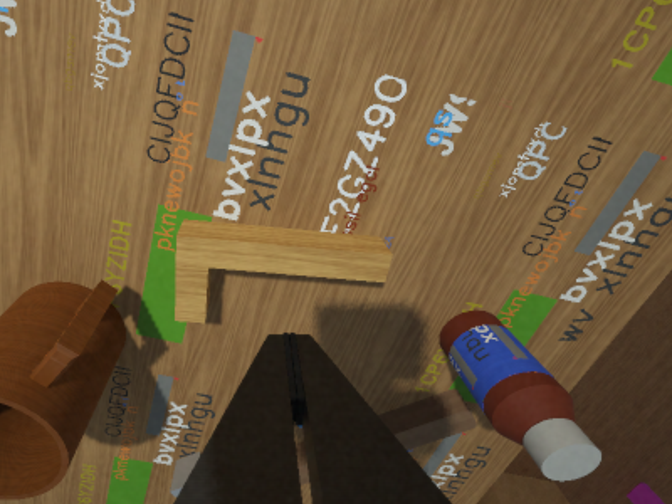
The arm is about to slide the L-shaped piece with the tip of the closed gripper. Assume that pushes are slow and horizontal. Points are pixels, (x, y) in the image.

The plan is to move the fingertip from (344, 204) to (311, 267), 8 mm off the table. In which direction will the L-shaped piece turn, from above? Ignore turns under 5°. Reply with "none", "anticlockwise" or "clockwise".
clockwise
